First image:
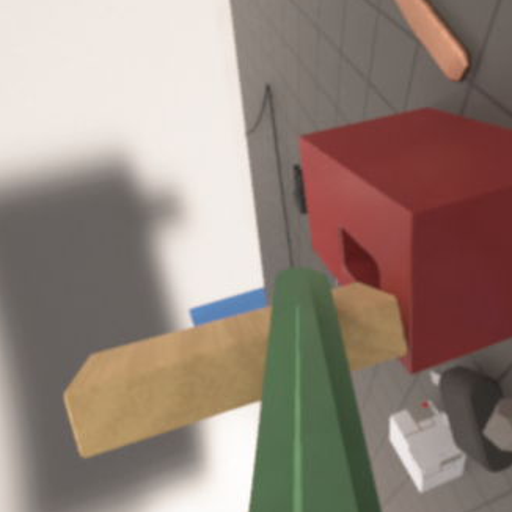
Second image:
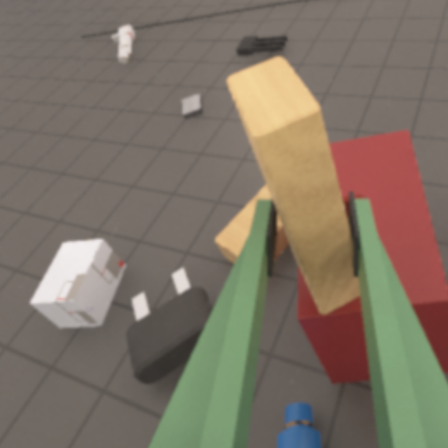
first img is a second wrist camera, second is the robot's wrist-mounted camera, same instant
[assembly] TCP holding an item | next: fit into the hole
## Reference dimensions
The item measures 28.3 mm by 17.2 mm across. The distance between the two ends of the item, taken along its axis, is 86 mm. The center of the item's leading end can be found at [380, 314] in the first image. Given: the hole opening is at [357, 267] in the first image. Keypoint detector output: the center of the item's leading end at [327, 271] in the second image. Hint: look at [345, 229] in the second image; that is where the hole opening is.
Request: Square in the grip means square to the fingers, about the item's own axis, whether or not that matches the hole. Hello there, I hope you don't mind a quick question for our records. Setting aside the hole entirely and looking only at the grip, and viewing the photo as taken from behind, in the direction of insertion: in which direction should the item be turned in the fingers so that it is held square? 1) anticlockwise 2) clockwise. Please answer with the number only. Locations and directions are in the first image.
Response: 2

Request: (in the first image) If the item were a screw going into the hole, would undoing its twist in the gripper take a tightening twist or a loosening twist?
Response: It would take a tightening twist of 23.3 degrees.

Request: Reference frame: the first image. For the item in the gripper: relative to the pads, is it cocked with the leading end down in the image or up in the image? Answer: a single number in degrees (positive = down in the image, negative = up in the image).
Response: -11.0

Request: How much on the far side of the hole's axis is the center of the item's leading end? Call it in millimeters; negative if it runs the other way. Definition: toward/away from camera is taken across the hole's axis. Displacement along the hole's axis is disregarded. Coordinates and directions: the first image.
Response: -8.2

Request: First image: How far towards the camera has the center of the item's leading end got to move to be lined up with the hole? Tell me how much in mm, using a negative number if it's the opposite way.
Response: -8.2

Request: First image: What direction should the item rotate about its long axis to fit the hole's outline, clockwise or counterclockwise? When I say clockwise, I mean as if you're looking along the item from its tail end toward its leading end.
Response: clockwise

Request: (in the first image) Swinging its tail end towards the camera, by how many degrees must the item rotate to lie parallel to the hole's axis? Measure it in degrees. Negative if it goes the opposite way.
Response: -1.5

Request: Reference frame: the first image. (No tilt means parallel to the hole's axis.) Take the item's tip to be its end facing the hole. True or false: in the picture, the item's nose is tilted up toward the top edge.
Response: False
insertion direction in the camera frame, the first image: [0.94, -0.26, 0.20]
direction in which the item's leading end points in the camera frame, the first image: [0.95, -0.23, 0.22]
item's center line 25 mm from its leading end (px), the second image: [314, 231]
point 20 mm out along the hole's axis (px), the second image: [334, 198]
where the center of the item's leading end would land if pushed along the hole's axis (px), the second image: [327, 272]
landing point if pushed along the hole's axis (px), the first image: [382, 314]
